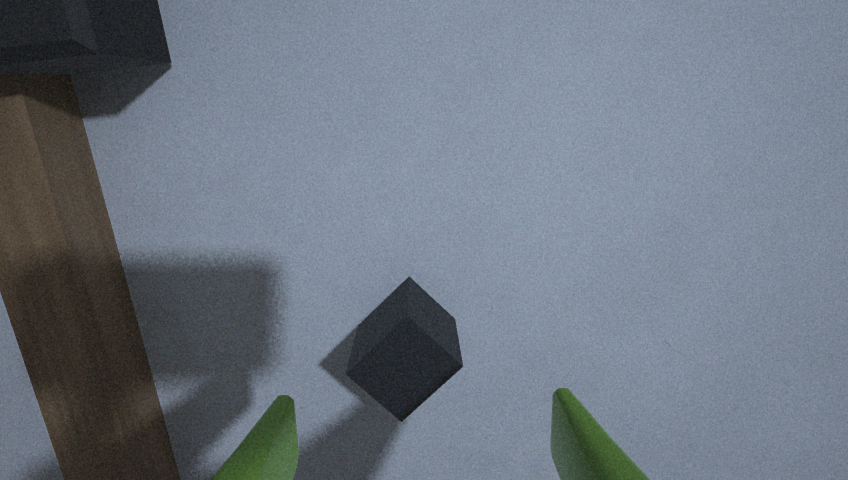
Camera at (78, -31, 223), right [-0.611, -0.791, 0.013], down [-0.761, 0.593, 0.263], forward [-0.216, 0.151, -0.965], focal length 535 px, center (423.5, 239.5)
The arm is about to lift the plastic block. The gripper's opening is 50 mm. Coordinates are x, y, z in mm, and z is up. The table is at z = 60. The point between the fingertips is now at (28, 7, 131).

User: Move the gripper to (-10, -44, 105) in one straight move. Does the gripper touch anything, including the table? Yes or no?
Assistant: No
